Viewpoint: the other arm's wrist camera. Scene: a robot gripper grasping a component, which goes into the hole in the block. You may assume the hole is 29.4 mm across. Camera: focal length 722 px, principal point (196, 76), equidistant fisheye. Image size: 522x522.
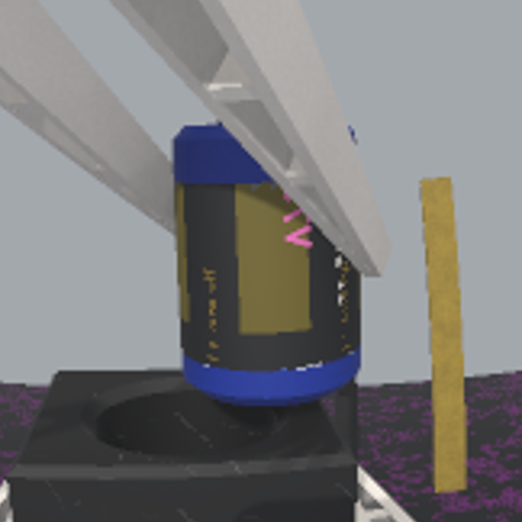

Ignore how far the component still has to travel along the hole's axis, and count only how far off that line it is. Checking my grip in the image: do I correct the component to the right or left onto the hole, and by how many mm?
Left, 14.0 mm
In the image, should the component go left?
Yes
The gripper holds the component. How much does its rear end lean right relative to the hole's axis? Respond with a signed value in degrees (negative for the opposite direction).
-1
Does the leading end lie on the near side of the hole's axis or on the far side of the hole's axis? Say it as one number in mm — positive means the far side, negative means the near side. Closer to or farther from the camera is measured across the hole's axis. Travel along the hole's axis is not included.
2.2
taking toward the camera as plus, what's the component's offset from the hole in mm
-2.2 mm
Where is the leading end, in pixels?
(272, 378)
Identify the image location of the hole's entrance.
(185, 411)
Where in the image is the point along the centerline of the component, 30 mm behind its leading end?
(266, 194)
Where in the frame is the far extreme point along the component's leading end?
(267, 356)
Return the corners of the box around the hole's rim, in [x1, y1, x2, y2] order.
[92, 380, 277, 450]
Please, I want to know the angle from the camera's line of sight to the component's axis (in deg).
70°
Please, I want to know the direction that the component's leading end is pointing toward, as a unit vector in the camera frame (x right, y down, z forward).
[0.04, 1.00, -0.08]
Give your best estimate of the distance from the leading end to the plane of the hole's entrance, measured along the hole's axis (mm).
4.4 mm
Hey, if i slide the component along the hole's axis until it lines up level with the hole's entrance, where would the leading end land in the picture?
(272, 403)
